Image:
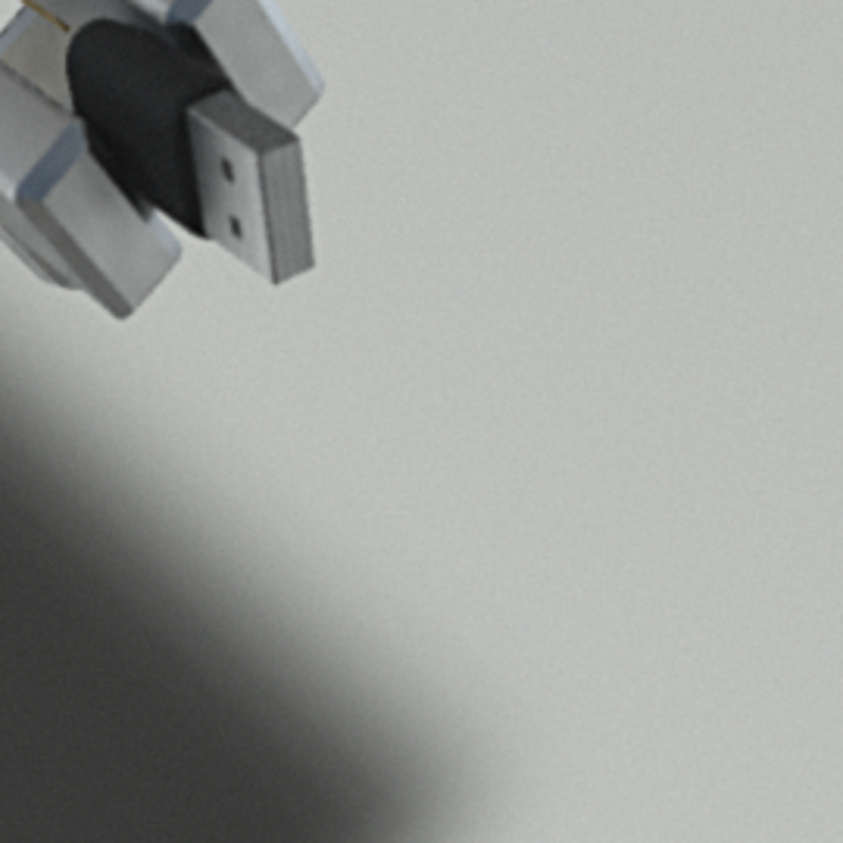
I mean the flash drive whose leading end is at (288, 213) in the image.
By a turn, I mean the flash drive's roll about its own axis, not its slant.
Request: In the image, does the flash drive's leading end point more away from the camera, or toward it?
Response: toward
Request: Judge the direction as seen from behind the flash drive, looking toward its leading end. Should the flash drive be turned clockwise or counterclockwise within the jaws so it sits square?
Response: clockwise
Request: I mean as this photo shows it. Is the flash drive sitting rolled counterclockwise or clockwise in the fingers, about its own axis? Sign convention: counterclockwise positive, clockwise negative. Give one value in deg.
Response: -27
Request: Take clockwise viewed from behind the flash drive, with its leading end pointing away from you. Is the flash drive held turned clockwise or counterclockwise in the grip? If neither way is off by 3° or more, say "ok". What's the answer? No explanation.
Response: counterclockwise
